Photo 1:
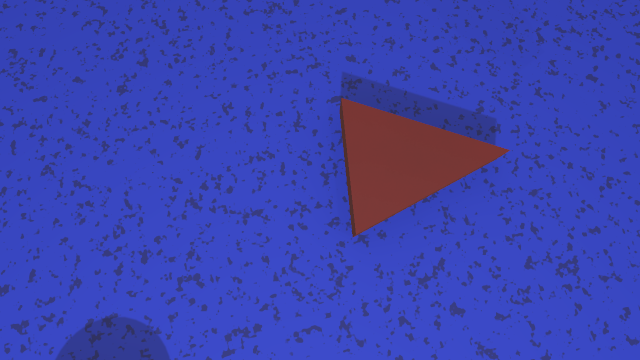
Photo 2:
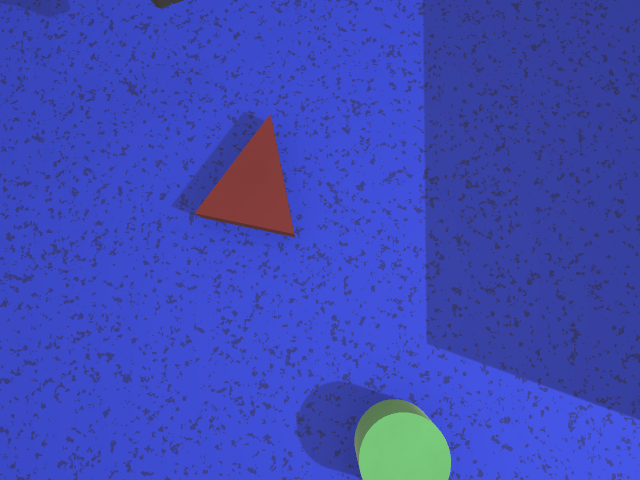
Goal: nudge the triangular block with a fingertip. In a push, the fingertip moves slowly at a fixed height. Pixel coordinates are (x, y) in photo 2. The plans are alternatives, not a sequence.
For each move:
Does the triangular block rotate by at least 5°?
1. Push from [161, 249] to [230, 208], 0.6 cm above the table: Yes
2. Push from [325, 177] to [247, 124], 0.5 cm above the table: Yes
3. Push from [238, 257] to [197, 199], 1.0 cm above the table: Yes
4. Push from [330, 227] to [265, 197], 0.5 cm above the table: Yes
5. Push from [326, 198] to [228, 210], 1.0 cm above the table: Yes
